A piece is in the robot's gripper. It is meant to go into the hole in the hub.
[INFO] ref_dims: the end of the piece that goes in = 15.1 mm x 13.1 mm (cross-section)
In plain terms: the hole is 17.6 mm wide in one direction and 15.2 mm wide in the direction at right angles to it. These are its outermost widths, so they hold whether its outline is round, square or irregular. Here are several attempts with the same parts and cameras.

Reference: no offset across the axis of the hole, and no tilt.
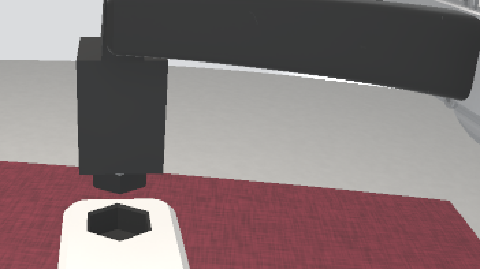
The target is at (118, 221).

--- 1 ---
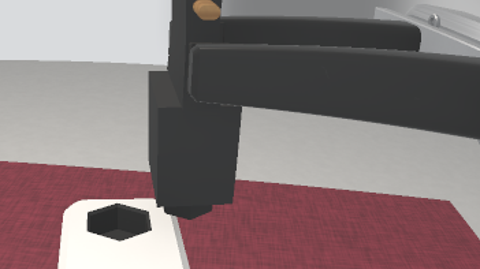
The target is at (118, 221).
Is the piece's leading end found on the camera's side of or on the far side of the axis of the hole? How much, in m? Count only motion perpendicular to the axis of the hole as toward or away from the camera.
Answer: 0.0070 m to the far side
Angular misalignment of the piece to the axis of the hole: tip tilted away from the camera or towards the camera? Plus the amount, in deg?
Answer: 4° away
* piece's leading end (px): (186, 205)
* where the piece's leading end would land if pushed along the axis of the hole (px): (185, 210)
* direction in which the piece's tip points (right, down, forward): [0.02, 0.83, 0.55]

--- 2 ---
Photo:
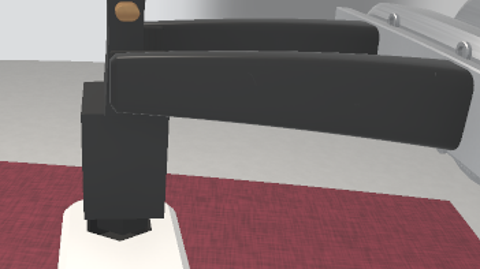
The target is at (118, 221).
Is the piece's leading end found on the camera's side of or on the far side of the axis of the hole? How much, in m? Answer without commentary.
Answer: 0.0000 m
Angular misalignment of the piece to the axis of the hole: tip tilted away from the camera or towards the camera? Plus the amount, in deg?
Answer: 0°
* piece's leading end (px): (121, 220)
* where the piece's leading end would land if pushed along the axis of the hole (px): (121, 221)
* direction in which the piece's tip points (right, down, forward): [-0.01, 0.87, 0.50]

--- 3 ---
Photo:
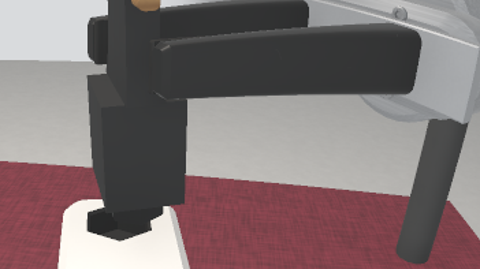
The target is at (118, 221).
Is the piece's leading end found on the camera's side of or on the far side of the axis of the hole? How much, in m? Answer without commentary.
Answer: 0.0014 m to the far side
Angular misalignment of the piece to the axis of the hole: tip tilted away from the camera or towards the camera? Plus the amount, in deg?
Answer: 1° away
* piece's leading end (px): (135, 210)
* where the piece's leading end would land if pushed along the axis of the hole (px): (135, 218)
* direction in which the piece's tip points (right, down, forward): [0.03, 0.86, 0.52]

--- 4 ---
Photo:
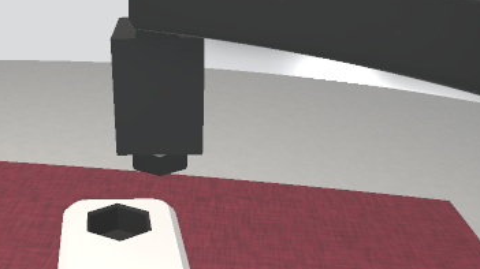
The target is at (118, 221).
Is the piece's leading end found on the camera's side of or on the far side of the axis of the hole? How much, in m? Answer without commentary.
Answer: 0.0000 m
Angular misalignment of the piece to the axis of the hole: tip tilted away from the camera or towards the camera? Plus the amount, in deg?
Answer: 1° away
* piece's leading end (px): (160, 162)
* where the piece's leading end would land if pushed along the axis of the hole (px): (157, 222)
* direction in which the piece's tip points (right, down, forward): [0.04, 0.86, 0.51]

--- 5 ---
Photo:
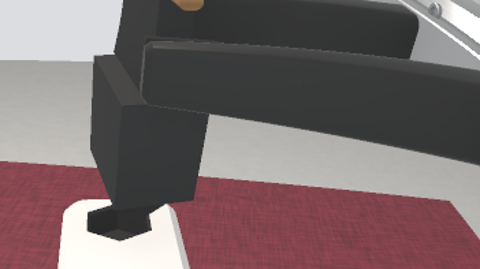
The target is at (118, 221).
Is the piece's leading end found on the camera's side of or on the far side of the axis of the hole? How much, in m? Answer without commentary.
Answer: 0.0022 m to the camera's side
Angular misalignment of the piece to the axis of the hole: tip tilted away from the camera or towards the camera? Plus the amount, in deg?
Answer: 9° away
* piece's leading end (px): (136, 199)
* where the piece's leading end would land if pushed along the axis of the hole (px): (135, 225)
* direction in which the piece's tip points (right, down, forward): [-0.07, 0.77, 0.63]

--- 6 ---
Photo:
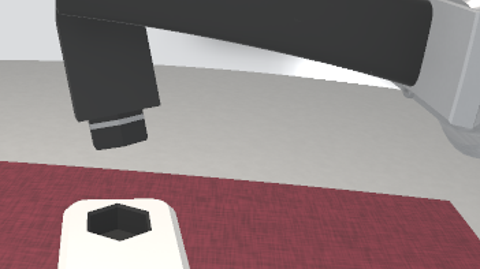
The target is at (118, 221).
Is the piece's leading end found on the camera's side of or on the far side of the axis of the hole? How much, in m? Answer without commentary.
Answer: 0.0022 m to the far side
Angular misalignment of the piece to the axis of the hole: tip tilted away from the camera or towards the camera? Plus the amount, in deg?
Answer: 16° towards
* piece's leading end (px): (120, 143)
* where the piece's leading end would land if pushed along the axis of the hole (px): (119, 216)
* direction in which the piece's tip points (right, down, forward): [0.19, 0.95, 0.24]
